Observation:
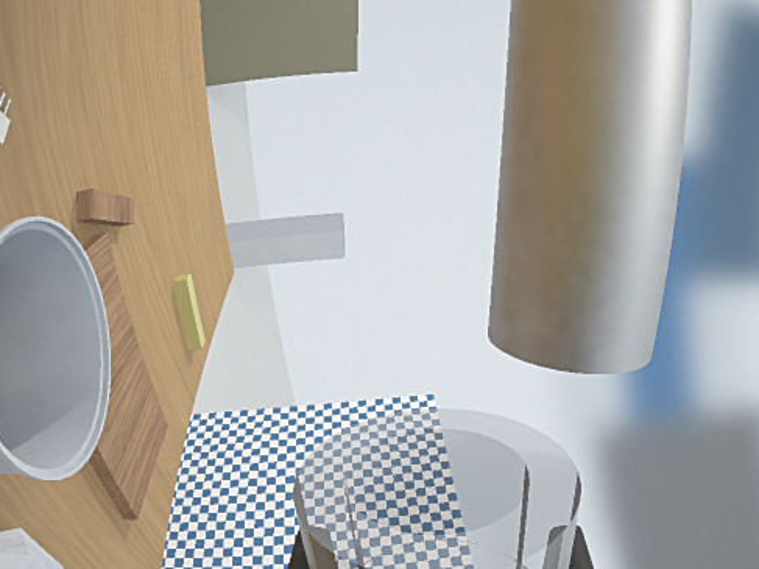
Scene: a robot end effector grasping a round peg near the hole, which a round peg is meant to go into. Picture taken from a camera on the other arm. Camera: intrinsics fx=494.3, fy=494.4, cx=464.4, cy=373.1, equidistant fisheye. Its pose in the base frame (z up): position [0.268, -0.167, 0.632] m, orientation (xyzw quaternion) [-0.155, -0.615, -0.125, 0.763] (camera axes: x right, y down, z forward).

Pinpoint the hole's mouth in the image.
(436, 473)
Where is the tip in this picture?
(570, 340)
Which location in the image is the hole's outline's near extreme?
(420, 534)
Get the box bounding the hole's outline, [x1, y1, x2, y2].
[345, 428, 529, 534]
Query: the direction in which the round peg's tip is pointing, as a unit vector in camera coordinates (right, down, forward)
[-0.06, 0.91, 0.41]
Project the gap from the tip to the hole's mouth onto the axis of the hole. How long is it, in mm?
11.7 mm
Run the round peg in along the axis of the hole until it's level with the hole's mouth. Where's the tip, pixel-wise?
(561, 429)
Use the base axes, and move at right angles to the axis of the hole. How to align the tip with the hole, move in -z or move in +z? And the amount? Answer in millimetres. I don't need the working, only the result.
-z, 16.6 mm
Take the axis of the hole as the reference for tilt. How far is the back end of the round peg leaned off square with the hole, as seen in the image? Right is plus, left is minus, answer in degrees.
3°
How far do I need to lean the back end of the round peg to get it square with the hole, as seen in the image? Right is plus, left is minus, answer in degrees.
-3°
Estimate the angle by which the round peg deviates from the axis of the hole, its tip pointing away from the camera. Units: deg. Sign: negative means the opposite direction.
1
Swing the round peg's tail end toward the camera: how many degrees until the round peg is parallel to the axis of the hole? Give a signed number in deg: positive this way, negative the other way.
-1
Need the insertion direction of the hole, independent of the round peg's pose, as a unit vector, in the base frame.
[0.00, 1.00, -0.01]
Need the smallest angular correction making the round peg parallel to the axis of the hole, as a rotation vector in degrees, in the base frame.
[3, 0, -2]
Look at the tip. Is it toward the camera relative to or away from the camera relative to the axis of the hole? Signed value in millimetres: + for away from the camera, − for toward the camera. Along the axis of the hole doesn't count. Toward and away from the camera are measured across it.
10.9
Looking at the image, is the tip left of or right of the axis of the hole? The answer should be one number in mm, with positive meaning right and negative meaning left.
14.0
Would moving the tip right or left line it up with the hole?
left
